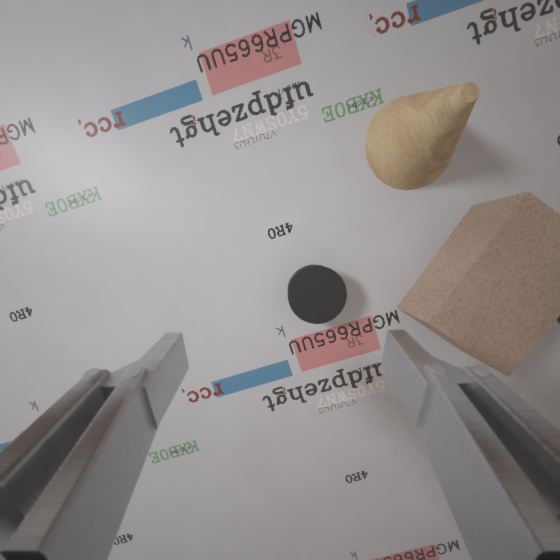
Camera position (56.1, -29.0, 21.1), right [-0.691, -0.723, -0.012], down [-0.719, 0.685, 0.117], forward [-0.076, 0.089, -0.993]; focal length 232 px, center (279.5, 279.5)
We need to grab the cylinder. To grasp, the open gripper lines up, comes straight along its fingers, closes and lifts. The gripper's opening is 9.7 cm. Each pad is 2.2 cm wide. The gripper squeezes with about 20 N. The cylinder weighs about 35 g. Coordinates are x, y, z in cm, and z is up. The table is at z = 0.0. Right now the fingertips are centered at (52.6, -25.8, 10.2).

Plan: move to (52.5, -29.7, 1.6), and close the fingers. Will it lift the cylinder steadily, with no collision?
Yes

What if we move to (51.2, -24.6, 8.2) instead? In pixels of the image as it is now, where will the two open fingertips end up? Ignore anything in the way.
(202, 367) and (369, 366)

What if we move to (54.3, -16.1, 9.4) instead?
(49, 439) and (222, 438)

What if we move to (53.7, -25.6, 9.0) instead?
(177, 331) and (357, 328)

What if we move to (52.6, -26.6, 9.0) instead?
(204, 332) and (384, 330)

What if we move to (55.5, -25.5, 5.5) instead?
(180, 295) and (322, 293)

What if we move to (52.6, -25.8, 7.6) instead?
(203, 332) and (364, 330)

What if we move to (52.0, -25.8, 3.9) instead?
(226, 322) and (353, 320)
